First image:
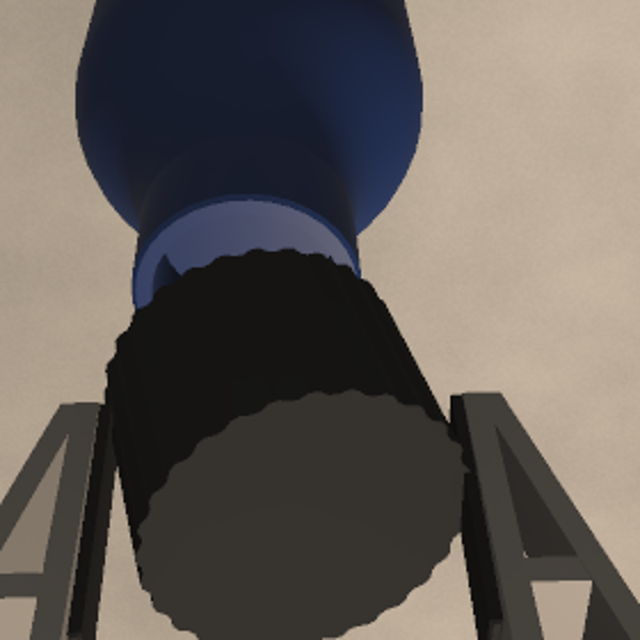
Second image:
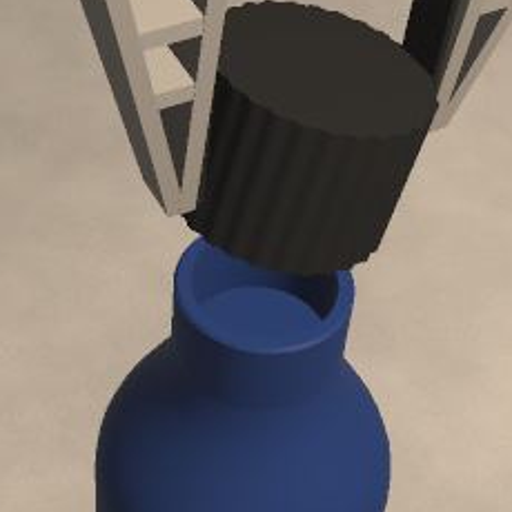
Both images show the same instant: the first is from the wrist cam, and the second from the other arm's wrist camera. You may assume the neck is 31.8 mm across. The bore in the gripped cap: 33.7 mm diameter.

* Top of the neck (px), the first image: (247, 293)
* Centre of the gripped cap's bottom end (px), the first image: (253, 373)
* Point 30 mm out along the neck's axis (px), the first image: (244, 448)
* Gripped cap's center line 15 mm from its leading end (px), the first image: (282, 454)
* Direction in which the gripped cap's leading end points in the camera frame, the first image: [-0.26, -0.47, 0.84]
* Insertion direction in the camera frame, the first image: [-0.04, -0.50, 0.87]
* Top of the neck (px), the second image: (264, 281)
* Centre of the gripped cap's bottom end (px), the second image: (275, 201)
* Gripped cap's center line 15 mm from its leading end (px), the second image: (301, 127)
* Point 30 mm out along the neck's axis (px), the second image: (279, 153)
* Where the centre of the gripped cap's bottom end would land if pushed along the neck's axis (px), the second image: (266, 275)
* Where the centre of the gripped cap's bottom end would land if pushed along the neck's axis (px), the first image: (254, 286)

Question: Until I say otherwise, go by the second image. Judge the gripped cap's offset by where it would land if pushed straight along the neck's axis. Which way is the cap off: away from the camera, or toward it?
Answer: away

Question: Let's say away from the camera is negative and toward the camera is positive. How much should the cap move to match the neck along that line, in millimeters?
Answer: +1.6 mm

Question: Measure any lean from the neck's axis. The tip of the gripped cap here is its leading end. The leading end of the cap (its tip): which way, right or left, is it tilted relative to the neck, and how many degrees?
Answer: Left, 10°

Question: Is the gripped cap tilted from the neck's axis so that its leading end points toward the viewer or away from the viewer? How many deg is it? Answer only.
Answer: Toward, 8°

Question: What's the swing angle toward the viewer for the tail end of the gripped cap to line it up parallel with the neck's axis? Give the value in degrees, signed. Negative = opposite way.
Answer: 8
